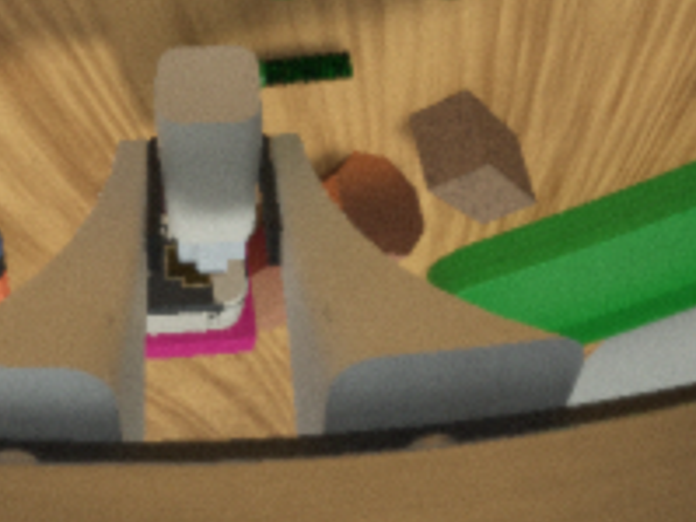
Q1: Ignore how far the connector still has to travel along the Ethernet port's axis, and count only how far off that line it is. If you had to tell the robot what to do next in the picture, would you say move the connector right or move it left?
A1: I'd say move it left.

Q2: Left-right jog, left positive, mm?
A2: 2.9 mm

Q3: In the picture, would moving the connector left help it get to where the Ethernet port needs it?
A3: Yes

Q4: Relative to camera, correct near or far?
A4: Far

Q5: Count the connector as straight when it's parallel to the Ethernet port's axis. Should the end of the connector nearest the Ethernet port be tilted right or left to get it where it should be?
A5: left

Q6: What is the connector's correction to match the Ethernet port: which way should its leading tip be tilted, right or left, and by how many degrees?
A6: Left, 3 degrees

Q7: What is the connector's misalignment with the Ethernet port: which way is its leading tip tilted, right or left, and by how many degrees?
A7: Right, 3 degrees
